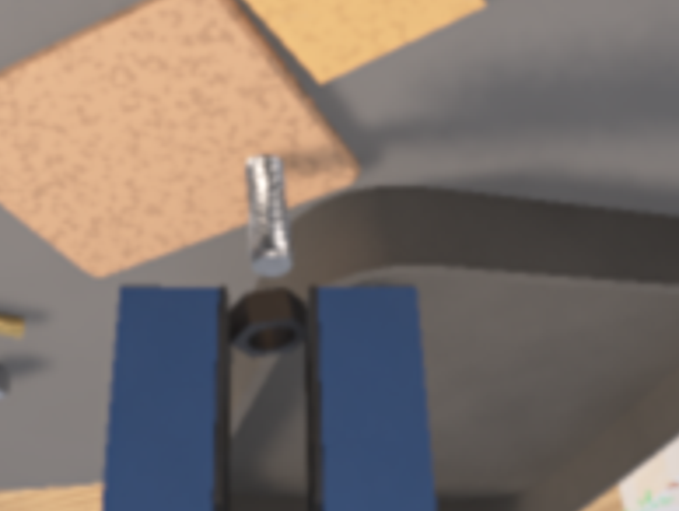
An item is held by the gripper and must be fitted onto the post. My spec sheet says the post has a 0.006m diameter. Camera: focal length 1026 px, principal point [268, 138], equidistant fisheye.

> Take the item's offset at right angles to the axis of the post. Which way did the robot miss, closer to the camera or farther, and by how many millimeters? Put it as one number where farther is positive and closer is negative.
-1.9 mm
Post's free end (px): [272, 265]
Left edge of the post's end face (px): [251, 267]
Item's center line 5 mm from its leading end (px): [271, 338]
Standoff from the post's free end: 7.8 mm
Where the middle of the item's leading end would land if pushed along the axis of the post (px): [261, 259]
